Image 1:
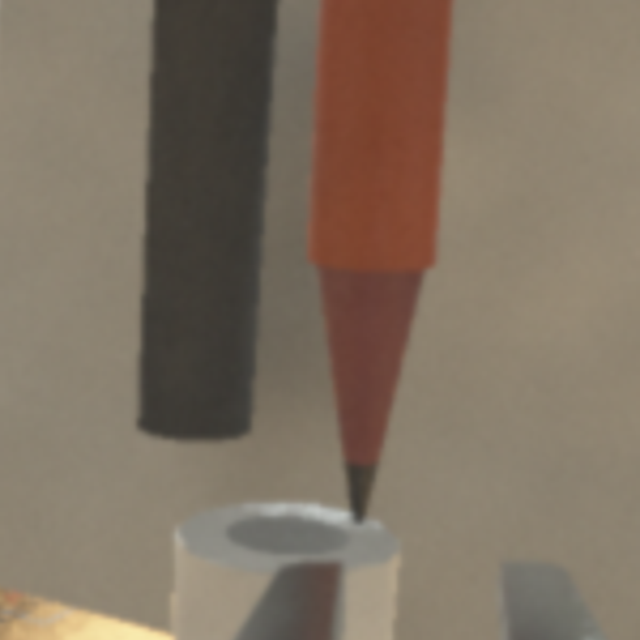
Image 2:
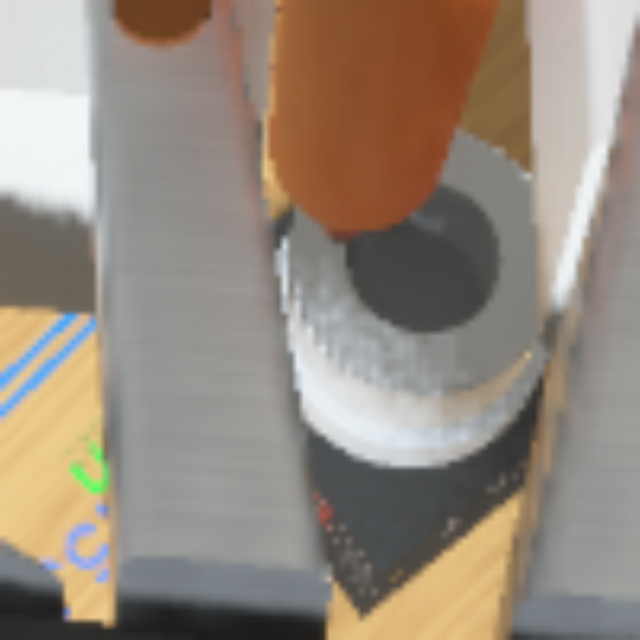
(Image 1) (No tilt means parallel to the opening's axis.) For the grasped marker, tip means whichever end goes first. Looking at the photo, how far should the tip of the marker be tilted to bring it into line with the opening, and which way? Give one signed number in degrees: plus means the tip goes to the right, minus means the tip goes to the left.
-2°
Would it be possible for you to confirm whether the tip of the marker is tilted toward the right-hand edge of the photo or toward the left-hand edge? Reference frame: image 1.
It is tilted toward the right-hand edge.
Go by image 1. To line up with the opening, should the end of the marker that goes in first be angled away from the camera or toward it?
toward
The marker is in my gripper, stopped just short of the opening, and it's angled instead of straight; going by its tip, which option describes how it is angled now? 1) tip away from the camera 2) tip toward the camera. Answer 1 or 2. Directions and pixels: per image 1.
1
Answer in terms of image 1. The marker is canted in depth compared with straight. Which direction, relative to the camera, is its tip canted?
Away from the camera
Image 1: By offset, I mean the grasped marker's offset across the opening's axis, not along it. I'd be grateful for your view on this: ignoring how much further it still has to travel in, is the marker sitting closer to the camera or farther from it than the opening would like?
farther
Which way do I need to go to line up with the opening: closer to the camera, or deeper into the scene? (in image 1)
Closer to the camera.
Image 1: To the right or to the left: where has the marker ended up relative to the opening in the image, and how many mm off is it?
To the right, 8.4 mm
